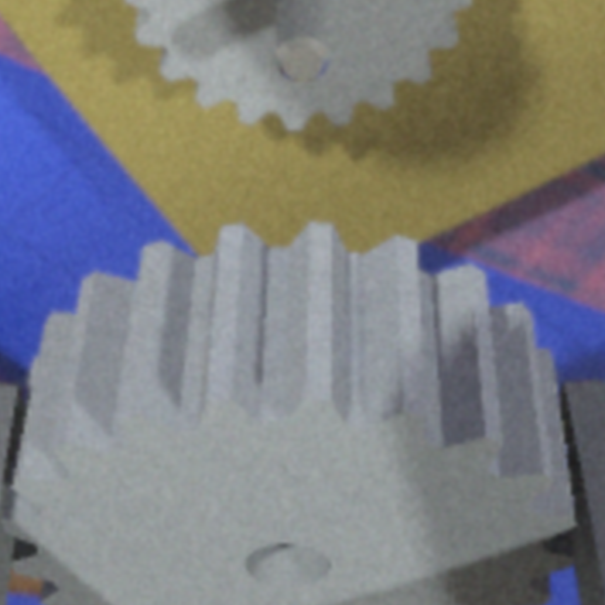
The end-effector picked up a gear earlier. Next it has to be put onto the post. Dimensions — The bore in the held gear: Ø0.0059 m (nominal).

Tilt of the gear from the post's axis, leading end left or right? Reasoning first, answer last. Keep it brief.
Leading end at [293, 400]
10 mm back along its center line: [289, 509]
If it were straight, that would be at [295, 501]
The difference has a component of 6.2 px left
At about 14.26 px/mm, that's 6.2 / 14.26 = 0.4 mm
Its rear end leans asin(0.4 / 10) = 2° that way, so its leading end points right
Answer: right
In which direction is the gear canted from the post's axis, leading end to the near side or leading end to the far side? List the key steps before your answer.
If it were straight, the gear would be seen about 47° from end-on
It's seen about 53° from end-on
Its rear end leans 53 - 47 = 6° to the far side, so its leading end points to the near side
Answer: near side
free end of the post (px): [302, 63]
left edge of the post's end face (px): [282, 64]
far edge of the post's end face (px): [302, 80]
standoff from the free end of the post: 46.1 mm
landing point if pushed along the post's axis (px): [285, 68]
